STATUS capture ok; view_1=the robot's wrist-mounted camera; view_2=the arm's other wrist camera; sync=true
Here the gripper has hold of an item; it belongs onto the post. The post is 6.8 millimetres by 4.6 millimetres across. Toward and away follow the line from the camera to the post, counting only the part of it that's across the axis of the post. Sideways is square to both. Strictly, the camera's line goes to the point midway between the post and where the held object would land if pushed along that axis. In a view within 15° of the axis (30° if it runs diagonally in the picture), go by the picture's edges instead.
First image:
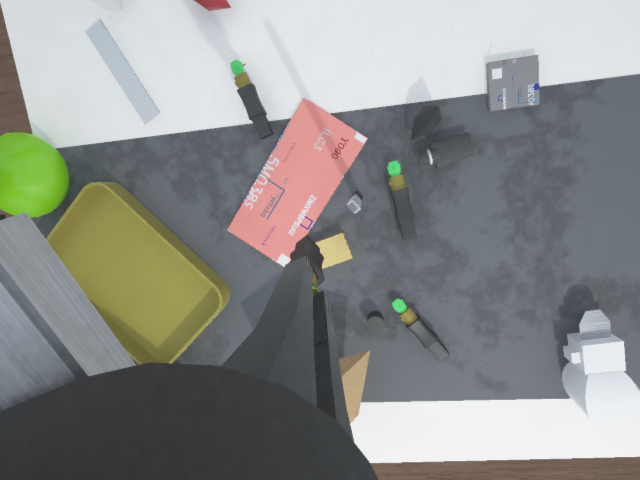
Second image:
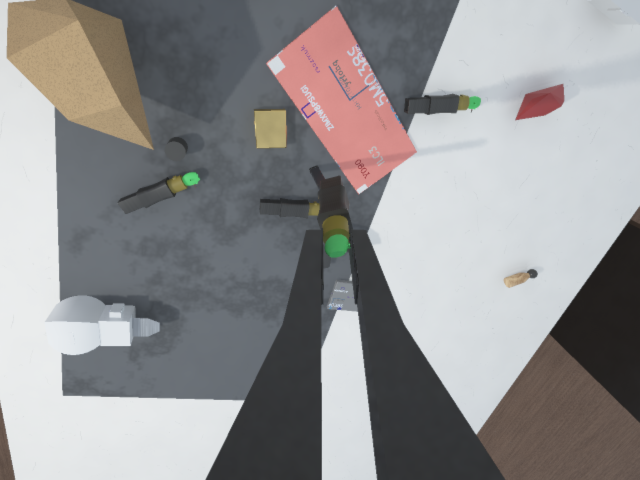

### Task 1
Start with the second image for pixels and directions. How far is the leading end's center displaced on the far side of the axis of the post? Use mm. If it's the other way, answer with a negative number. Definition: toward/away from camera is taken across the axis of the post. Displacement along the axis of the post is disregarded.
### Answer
-32.4
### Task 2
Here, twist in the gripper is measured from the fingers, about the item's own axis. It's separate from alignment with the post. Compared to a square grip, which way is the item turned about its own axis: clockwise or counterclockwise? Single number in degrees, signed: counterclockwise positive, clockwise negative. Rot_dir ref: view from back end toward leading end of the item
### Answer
16
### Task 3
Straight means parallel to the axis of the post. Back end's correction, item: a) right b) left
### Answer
a
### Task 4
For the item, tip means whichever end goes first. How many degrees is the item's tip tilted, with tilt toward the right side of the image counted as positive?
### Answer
11°
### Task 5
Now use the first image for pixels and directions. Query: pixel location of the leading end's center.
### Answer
(307, 246)
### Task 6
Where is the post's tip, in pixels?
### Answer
(353, 206)
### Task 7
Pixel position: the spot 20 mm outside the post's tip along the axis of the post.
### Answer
(352, 210)
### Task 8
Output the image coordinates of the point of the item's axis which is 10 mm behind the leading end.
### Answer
(307, 252)
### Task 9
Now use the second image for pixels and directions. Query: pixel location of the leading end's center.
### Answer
(332, 184)
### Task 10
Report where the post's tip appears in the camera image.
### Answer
(348, 233)
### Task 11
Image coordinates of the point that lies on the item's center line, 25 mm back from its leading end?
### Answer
(334, 206)
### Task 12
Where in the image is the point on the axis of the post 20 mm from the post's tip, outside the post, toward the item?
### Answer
(358, 250)
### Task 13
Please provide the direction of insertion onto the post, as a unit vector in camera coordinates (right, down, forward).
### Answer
[-0.19, -0.49, 0.85]
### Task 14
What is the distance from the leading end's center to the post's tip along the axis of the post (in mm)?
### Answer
1.2
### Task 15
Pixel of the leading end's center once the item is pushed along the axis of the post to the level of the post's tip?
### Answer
(332, 184)
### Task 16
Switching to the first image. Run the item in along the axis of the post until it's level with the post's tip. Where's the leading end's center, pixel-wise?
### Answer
(308, 245)
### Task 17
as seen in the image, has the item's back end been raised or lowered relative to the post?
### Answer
it's been lowered.
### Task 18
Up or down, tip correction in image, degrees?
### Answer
Down 9°
